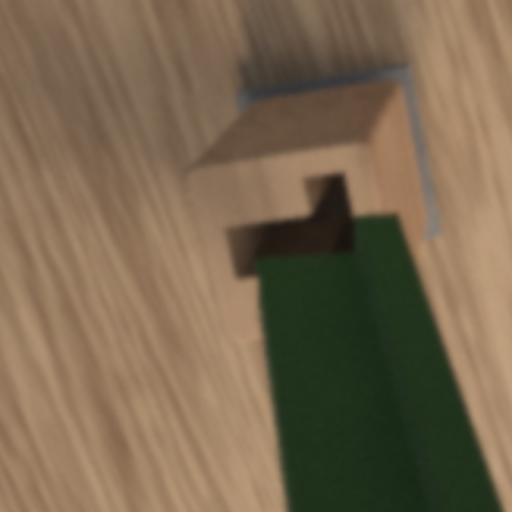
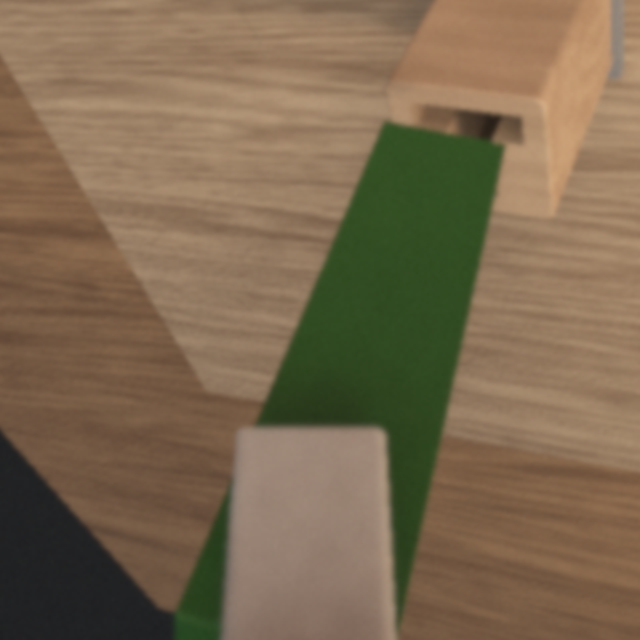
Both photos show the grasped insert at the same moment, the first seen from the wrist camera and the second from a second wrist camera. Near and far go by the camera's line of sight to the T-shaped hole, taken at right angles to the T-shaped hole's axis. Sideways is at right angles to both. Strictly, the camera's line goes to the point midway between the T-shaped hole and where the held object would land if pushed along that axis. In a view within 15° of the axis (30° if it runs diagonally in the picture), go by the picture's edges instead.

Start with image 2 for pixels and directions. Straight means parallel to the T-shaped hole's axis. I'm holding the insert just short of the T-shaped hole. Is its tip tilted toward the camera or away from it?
Away from the camera.
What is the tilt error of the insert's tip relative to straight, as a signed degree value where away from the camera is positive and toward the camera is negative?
+18°
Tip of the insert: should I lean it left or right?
Right.
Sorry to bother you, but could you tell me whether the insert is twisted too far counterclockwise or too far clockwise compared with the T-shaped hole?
Clockwise
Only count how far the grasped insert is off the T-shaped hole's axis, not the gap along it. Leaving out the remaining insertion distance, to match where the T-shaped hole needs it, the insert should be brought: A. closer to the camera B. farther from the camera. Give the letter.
B
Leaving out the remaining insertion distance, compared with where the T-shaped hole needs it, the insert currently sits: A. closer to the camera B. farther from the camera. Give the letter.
A
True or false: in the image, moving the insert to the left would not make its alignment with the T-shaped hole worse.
False
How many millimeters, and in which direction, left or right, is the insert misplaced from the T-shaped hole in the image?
2.9 mm, left
